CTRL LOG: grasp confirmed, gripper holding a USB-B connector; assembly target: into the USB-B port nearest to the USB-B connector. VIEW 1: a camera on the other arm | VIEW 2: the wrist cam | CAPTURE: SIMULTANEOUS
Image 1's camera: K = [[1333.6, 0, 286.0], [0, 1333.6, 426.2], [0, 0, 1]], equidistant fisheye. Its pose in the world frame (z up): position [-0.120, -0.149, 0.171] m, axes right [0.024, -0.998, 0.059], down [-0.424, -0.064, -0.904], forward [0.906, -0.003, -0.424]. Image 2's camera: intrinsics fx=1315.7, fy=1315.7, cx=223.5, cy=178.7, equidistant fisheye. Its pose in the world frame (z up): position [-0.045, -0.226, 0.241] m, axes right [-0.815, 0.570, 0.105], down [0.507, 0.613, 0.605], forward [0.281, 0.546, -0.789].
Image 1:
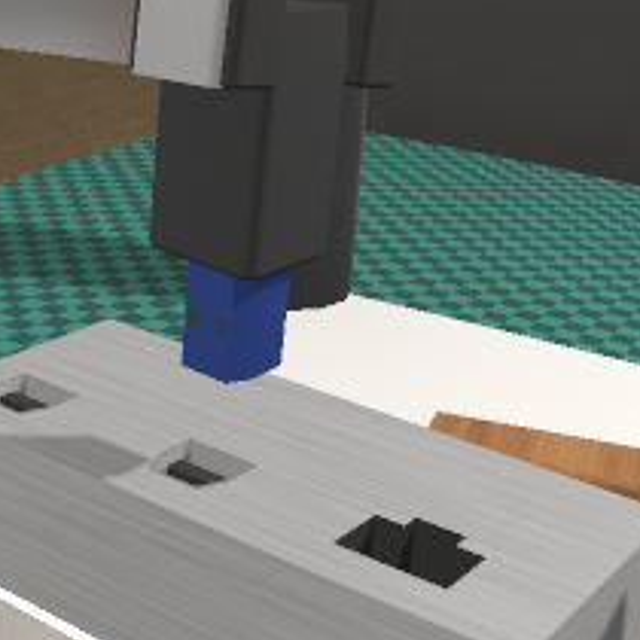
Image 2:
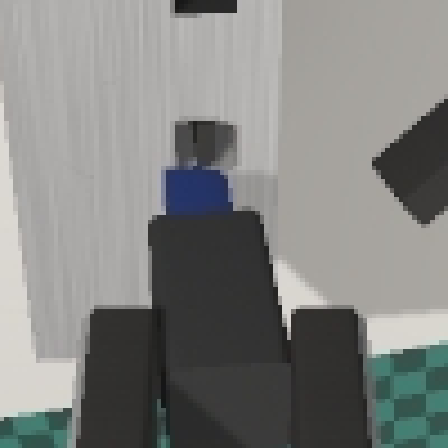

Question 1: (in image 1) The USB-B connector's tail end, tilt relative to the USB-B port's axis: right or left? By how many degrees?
right, 2°

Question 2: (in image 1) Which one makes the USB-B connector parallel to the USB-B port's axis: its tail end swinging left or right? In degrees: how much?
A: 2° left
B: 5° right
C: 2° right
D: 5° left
A

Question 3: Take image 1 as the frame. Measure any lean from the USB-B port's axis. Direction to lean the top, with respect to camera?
Away from the camera.

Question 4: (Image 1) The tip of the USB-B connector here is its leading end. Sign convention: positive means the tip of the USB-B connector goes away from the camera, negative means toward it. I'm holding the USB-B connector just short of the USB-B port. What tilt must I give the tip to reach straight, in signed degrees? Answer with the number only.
-2
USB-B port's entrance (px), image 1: (197, 465)
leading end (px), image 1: (226, 365)
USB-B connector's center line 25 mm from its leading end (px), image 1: (248, 119)
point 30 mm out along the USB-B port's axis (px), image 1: (209, 177)
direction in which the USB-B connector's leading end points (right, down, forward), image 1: [-0.10, 0.89, 0.45]
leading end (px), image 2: (195, 194)
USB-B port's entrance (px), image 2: (206, 148)
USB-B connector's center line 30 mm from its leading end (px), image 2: (222, 368)
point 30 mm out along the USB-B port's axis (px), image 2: (232, 314)
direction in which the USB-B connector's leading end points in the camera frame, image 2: [-0.11, -0.56, 0.82]
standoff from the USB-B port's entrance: 11 mm
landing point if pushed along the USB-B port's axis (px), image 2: (187, 140)
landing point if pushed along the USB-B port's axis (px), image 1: (222, 462)

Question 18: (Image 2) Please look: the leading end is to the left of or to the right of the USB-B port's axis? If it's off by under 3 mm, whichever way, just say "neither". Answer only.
neither

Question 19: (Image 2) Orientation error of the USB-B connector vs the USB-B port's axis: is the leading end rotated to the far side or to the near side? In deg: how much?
far side, 3°

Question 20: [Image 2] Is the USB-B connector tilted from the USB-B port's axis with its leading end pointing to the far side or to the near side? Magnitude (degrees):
far side, 3°
